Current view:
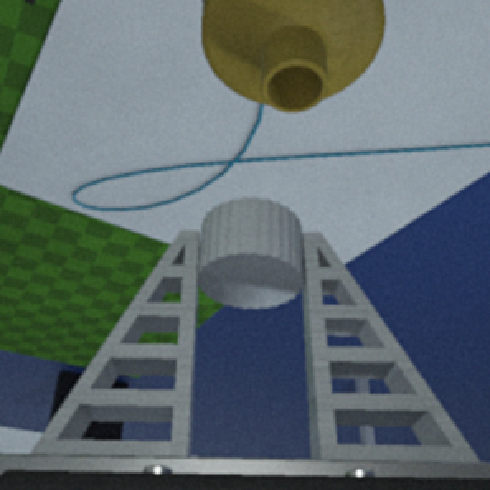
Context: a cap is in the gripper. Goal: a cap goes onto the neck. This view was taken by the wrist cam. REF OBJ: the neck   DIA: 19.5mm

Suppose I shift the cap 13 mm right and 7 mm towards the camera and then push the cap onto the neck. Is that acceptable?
Yes. It's already straight, so go ahead.
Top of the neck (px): (294, 88)
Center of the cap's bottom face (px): (251, 229)
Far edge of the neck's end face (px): (294, 113)
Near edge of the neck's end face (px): (295, 60)
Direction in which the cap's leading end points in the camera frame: [0.05, -0.83, 0.56]

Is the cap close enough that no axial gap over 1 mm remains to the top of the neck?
No
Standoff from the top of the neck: 44 mm
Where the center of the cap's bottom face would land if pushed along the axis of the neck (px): (251, 108)
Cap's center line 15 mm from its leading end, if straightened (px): (251, 279)
